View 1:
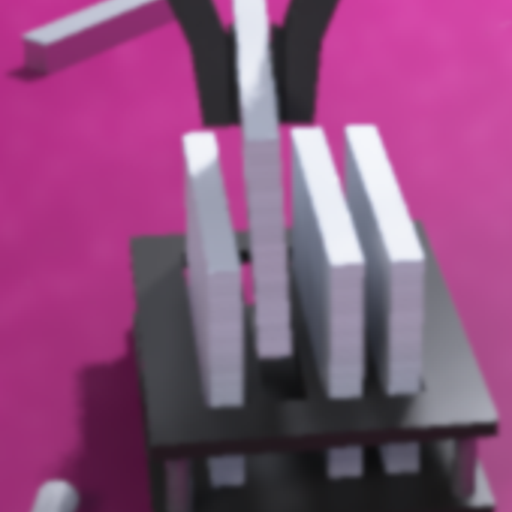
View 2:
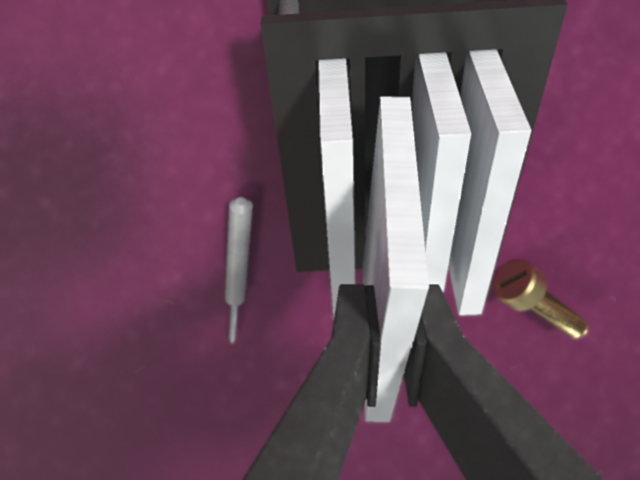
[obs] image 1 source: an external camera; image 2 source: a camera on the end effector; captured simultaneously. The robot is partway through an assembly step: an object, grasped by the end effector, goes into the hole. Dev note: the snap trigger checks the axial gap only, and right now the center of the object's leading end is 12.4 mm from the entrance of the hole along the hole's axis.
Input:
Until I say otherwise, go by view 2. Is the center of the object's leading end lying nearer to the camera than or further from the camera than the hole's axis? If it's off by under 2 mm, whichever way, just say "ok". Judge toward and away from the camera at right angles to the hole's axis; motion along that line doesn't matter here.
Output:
ok

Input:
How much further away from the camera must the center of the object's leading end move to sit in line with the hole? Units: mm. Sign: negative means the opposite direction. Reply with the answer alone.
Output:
0

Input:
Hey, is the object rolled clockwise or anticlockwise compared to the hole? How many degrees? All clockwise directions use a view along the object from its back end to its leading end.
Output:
Clockwise, 3 deg

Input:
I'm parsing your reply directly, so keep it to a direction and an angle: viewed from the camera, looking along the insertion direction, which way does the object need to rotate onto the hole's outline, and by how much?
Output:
counterclockwise 3°

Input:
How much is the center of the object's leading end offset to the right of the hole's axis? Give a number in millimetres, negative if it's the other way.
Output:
0

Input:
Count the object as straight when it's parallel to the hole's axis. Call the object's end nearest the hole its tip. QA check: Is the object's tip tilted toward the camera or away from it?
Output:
The tip is tilted 4° toward the camera.

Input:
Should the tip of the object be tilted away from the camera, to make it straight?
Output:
Yes

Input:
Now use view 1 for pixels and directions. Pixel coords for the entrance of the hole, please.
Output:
[269, 319]

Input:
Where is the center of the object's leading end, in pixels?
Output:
[267, 269]

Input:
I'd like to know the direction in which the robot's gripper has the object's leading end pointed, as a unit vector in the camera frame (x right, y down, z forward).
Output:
[0.01, 0.86, 0.52]

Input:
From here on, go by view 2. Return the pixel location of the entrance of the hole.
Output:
[380, 164]

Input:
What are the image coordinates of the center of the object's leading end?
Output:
[382, 195]

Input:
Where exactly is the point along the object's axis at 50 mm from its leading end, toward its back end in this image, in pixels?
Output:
[390, 369]

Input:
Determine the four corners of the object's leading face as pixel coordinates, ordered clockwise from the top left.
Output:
[380, 96], [409, 97], [383, 264], [362, 264]

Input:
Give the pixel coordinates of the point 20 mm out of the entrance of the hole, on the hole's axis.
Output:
[386, 215]

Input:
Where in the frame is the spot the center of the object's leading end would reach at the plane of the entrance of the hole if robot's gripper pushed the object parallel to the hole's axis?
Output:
[378, 164]

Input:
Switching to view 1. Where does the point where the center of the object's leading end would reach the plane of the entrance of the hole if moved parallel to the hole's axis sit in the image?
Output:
[267, 320]

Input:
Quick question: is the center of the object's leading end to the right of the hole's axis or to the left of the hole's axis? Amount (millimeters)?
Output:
0 mm
